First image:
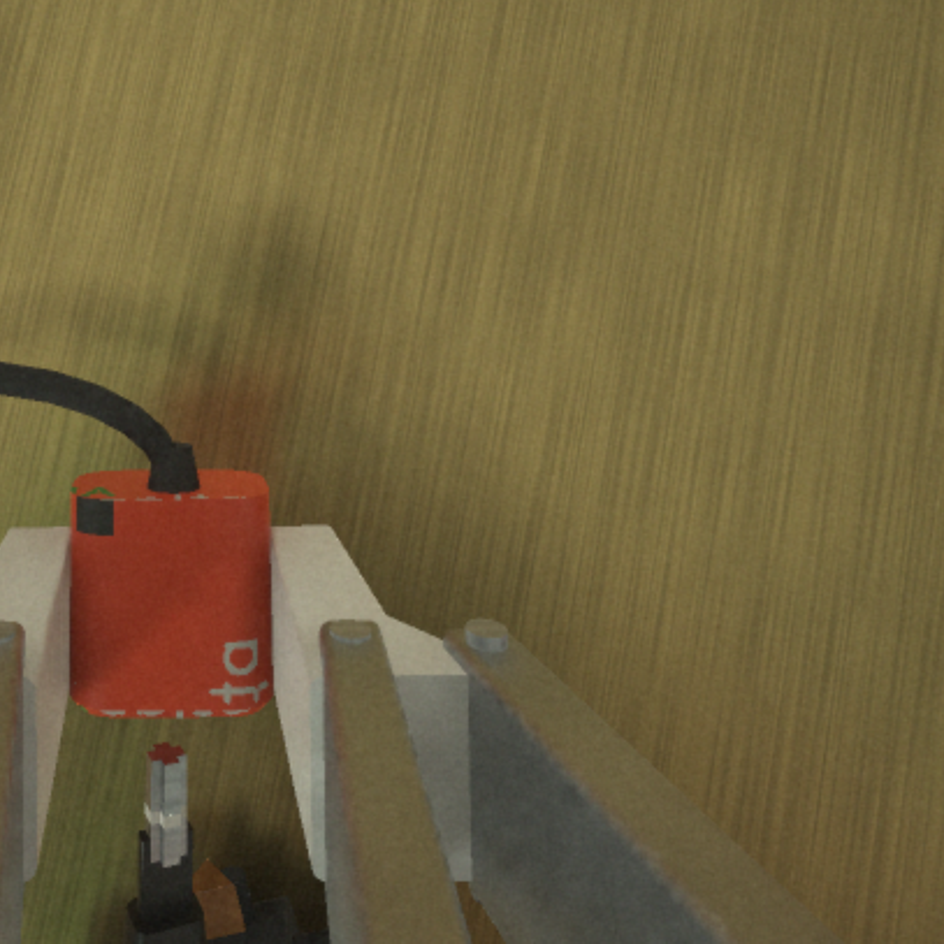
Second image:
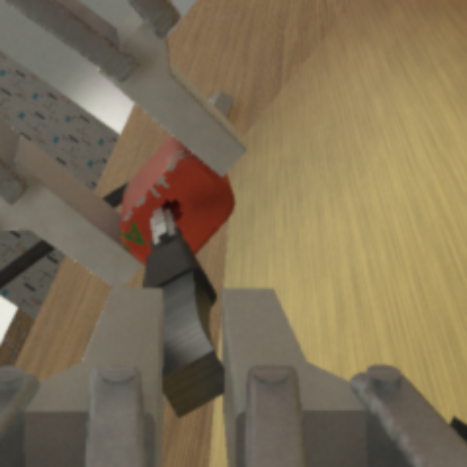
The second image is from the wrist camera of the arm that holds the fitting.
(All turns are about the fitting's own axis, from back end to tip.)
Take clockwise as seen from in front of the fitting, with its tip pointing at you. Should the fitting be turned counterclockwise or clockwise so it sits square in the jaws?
Counterclockwise
